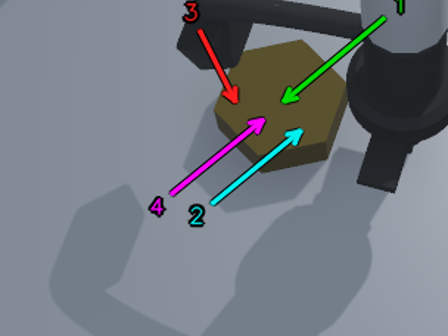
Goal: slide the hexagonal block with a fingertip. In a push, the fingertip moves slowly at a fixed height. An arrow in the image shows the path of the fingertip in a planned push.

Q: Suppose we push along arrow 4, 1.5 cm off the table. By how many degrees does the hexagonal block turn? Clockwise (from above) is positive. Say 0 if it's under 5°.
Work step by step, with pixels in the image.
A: The push goes from (172, 193) to (262, 120).
In the image, it goes mostly right.
The center of mass is at (282, 106).
The push's line passes through the center of mass.
Pushing right, through the center of mass, slides it with almost no turn.
Answer: 0
